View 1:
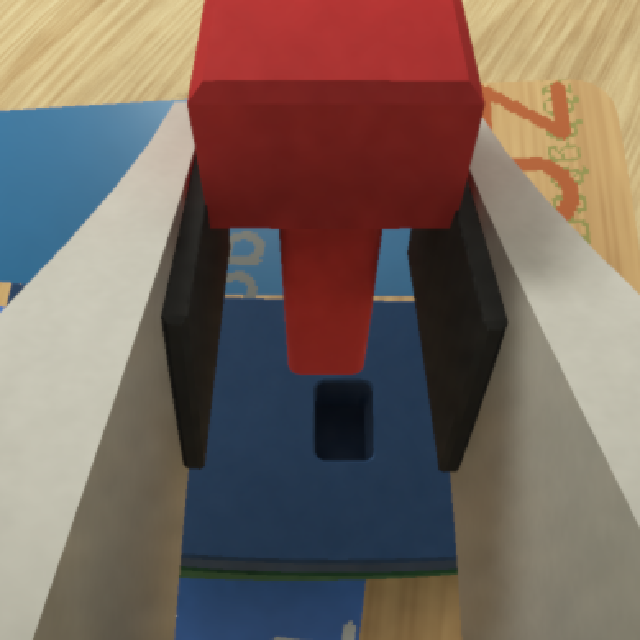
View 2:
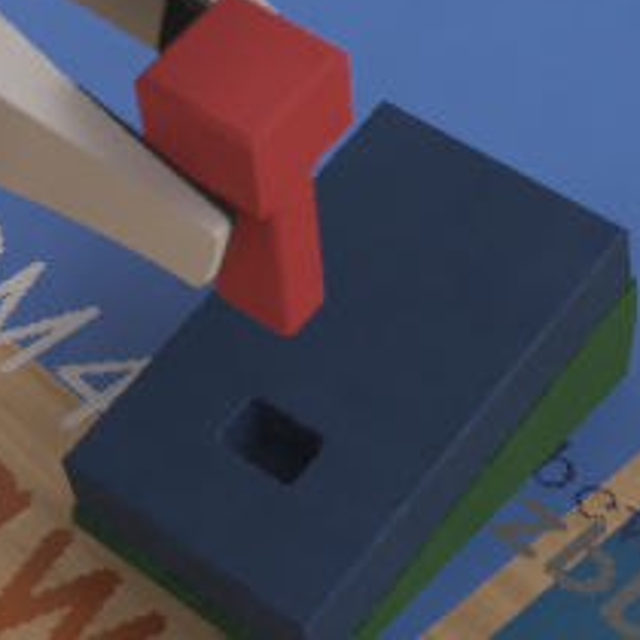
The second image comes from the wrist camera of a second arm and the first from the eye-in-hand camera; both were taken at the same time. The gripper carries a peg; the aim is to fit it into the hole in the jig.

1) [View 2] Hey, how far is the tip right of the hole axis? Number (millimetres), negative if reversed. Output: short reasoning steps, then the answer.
Tip at [270, 294], hole at [270, 439]
Gap along the axis ≈ 32.8 mm
Pushed straight in, it lands at [298, 420]
Its miss has a component of 31.7 px right
Scale that way ≈ 6.96 px/mm
Offset = 31.7 / 6.96 = 4.6 mm
=> 4.6
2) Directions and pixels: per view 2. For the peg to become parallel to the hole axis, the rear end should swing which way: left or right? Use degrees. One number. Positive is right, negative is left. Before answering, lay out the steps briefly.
Tip at [270, 294]
30 mm back along its center line: [252, 159]
If it were straight, that would be at [239, 161]
The difference has a component of 12.8 px right
At about 8.05 px/mm, that's 12.8 / 8.05 = 1.6 mm
Its rear end leans asin(1.6 / 30) = 3° that way, so its tip points left
=> -3
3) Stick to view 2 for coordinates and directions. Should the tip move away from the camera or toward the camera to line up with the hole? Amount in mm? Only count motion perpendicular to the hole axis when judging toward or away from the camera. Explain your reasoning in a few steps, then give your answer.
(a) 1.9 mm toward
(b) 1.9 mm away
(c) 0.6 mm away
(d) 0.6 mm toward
View 2: tip at [270, 294], hole at [270, 439]
View 1: tip at [326, 327], hole at [344, 420]
Let g be the gap along the axis, d the offset away from view 2's camera, and s the offset to the right in view 2
s ≈ 4.6 mm
In view 2 it looks 18.2 mm out along the axis: 0.51 g + 0.86 d - 0.01 s = 18.2
In view 1 it looks 10.3 mm out along the axis: 0.31 g - 0.86 d + 0.41 s = 10.3
Solving: g = 32.5 mm, d = 1.9 mm
=> a
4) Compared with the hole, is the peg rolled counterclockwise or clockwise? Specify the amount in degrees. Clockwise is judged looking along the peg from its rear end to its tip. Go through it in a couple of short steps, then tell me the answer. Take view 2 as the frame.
Across its tip, its midline runs from [236, 273] to [304, 317]
Matched to the hole, that would run from [236, 273] to [304, 317]
So it's rolled about 0°
=> 0°
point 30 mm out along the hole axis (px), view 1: [363, 347]
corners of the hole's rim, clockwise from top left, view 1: [315, 380], [372, 381], [374, 460], [315, 460]
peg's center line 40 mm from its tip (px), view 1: [332, 90]
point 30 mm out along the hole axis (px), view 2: [242, 325]
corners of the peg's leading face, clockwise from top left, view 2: [253, 254], [321, 298], [287, 336], [218, 291]
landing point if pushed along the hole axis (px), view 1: [314, 411]
